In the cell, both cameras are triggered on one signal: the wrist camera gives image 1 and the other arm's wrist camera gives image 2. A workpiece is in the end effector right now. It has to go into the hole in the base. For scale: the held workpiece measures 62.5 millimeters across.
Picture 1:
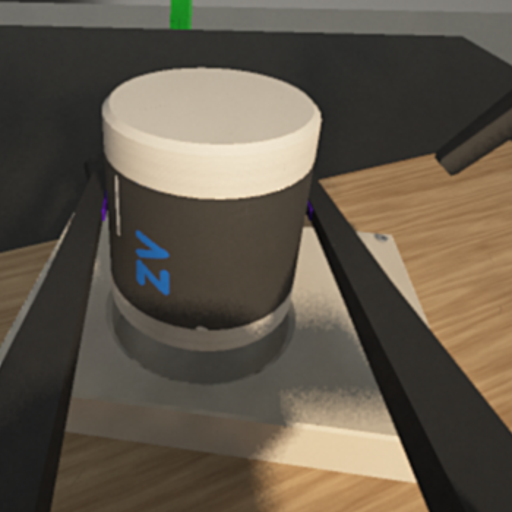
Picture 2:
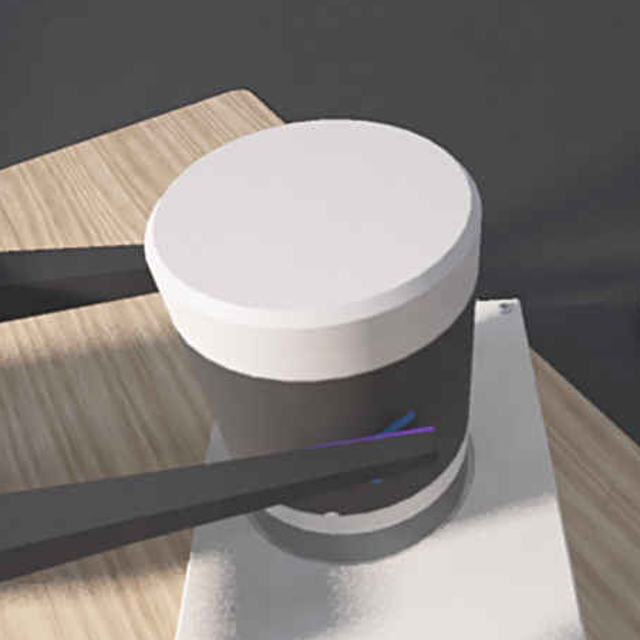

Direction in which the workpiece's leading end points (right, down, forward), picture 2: [0.06, 0.56, 0.82]
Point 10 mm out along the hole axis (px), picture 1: (200, 282)
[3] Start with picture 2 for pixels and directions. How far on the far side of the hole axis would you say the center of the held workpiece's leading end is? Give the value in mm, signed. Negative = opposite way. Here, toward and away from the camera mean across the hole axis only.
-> 0.0
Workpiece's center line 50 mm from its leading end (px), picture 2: (325, 287)
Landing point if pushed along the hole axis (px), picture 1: (199, 303)
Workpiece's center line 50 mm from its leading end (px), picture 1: (207, 158)
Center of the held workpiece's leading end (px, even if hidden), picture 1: (200, 283)
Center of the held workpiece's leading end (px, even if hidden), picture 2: (350, 437)
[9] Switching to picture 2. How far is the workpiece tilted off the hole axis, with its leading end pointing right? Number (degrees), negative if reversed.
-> 0
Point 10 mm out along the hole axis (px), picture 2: (350, 436)
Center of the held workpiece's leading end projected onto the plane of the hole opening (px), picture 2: (354, 458)
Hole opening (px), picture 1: (199, 303)
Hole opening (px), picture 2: (353, 458)
